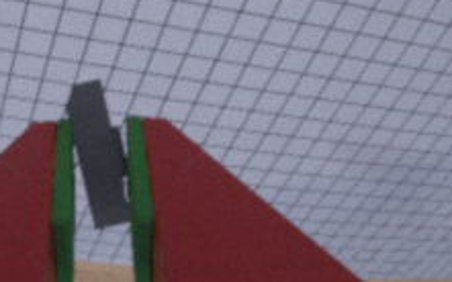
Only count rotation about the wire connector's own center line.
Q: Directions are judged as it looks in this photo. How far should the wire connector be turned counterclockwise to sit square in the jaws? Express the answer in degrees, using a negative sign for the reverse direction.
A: -11
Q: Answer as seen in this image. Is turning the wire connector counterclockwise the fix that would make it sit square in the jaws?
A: No
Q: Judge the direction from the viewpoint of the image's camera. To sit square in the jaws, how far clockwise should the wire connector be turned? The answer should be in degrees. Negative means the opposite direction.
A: 11
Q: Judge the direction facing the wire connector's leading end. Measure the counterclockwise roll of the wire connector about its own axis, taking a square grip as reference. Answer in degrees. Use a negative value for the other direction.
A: -11
